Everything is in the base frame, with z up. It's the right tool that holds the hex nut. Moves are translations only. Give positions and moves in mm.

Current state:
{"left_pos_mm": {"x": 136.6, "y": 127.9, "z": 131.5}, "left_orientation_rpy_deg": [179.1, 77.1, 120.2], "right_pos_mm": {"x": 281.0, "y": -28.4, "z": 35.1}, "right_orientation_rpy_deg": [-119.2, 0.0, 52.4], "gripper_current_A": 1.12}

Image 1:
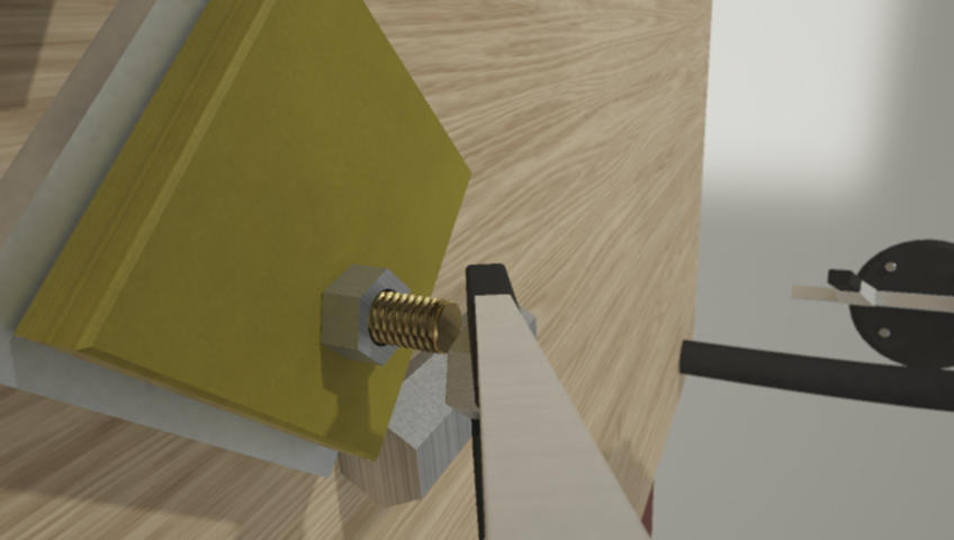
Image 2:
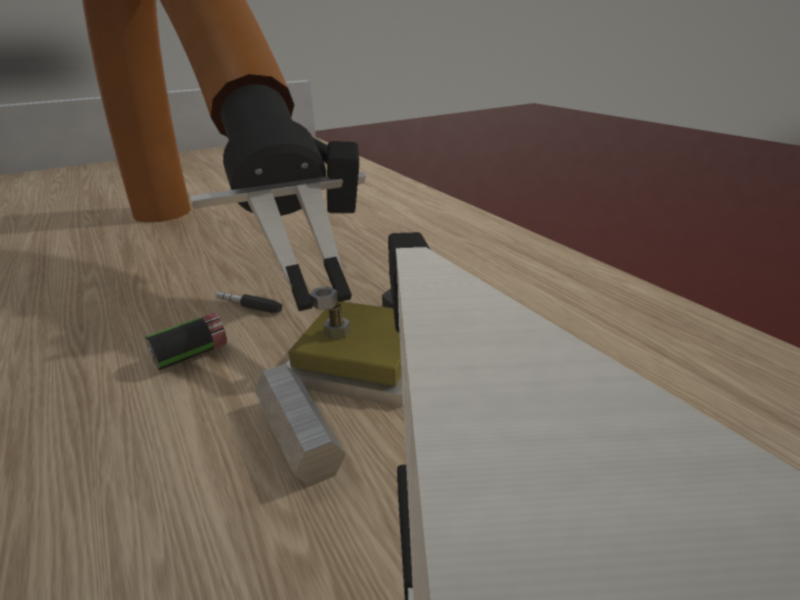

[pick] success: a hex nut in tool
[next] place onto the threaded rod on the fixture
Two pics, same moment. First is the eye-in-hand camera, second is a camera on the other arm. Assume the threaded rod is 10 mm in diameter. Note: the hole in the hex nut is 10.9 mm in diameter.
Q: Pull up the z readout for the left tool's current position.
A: 131.5 mm
